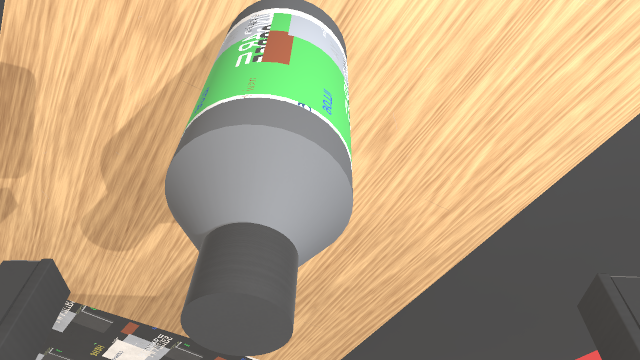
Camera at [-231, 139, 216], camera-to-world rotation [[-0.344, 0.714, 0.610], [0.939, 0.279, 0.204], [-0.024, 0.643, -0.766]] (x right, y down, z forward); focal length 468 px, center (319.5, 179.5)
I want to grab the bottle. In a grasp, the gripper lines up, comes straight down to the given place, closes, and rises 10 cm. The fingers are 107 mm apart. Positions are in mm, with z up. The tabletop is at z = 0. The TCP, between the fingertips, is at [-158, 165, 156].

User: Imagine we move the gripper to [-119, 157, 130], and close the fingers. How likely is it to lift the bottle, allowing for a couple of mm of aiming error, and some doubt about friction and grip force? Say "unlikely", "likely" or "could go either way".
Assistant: could go either way

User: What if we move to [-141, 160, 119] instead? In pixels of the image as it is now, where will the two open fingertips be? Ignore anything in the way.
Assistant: [98, 203] and [473, 212]

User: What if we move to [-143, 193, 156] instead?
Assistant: [184, 339] and [637, 352]
